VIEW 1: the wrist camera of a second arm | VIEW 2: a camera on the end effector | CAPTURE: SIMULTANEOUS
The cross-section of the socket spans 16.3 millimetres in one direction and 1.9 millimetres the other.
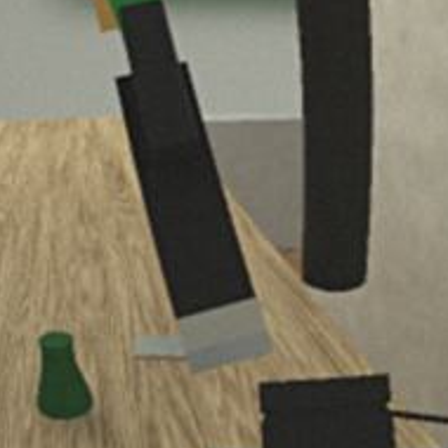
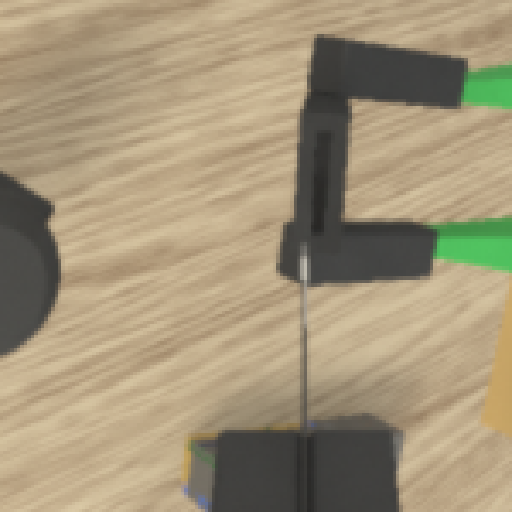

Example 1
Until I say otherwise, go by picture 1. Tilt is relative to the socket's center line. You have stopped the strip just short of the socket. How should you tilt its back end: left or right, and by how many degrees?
Right, 14°
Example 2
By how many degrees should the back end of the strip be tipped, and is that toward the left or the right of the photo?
14°, toward the right.
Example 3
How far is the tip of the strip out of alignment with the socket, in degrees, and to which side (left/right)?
14 degrees, right
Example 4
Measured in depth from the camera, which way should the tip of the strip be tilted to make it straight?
Toward the camera
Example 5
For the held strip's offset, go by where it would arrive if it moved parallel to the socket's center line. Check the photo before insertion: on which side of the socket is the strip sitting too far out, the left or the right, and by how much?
The left, 15.3 mm
